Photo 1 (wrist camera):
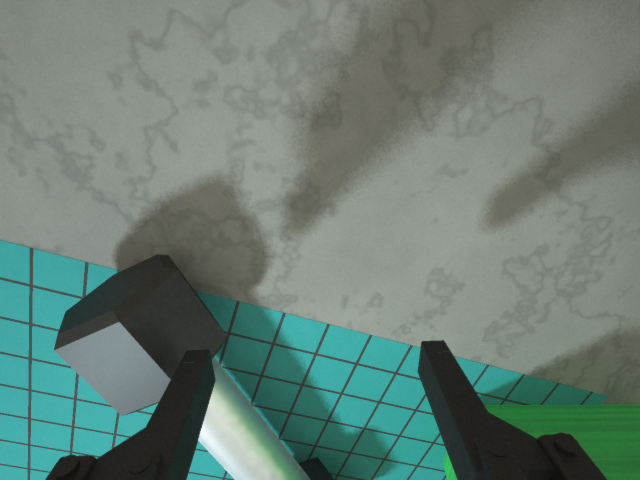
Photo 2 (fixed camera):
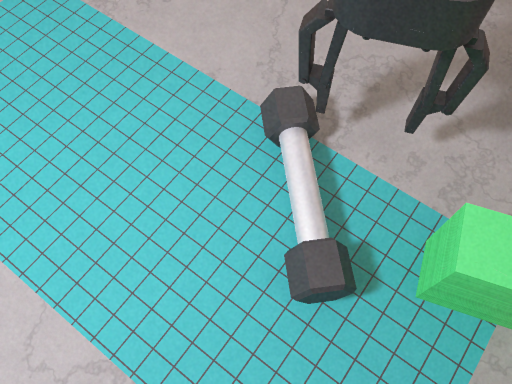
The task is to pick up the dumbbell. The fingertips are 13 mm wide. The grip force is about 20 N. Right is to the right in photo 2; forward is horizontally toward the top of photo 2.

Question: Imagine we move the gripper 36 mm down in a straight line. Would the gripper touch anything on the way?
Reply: Yes
